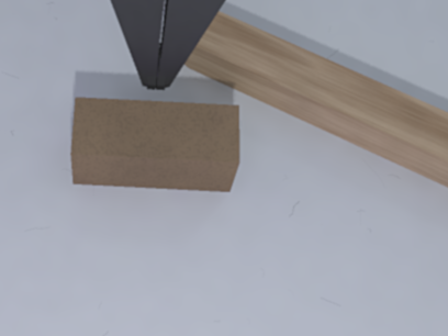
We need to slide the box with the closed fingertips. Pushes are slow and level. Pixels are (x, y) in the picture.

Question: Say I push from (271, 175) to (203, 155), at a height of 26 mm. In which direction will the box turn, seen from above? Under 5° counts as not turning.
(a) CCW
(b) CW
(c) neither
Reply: c
